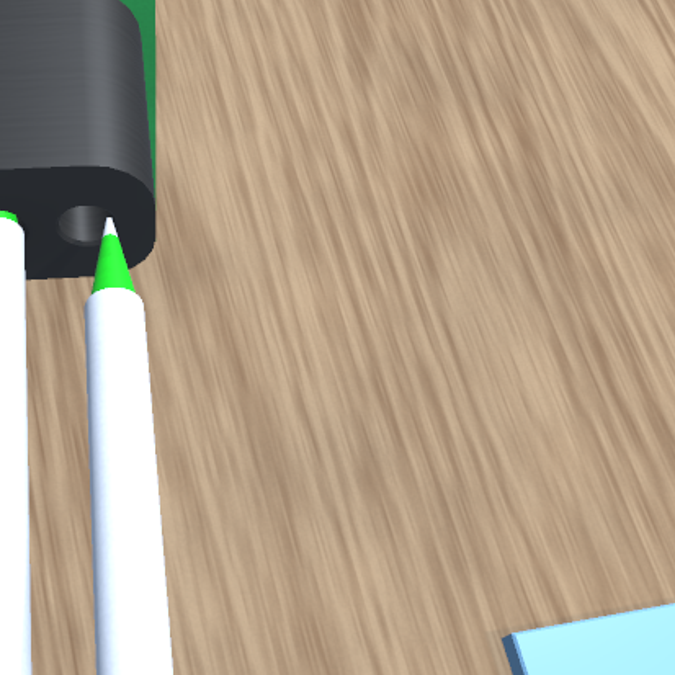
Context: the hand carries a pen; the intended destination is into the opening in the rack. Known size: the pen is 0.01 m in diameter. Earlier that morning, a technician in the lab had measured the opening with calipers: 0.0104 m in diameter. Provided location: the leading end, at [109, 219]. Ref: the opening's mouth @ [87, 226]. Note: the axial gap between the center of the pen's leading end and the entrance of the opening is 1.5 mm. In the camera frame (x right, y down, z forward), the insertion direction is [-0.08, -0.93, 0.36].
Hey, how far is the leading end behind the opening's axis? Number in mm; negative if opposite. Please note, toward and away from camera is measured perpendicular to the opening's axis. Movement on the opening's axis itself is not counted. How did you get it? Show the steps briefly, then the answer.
Leading end at [109, 219], opening at [87, 226]
Gap along the axis ≈ 1.5 mm
Pushed straight in, it lands at [108, 212]
Its miss has a component of 13.5 px toward the viewer
Scale that way ≈ 3.54 px/mm
Offset = 13.5 / 3.54 = 3.8 mm
So: -3.8

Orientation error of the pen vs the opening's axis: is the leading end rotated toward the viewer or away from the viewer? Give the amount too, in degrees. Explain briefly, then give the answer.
Leading end at [109, 219]
50 mm back along its center line: [122, 449]
If it were straight, that would be at [124, 475]
The difference has a component of 21.6 px toward the viewer
At about 2.48 px/mm, that's 21.6 / 2.48 = 8.7 mm
Its back end leans asin(8.7 / 50) = 10° that way, so its leading end points away from the viewer
So: 10° away

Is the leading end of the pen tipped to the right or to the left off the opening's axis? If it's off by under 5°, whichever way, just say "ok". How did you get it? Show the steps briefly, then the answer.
Leading end at [109, 219]
50 mm back along its center line: [122, 449]
If it were straight, that would be at [124, 475]
The difference has a component of 1.6 px to the left
At about 6.45 px/mm, that's 1.6 / 6.45 = 0.2 mm
Its back end leans asin(0.2 / 50) = 0° that way
So: ok

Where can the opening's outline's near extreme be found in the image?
[86, 208]

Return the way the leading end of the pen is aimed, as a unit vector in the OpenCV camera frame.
[-0.08, -0.85, 0.52]

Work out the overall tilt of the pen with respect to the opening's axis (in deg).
10
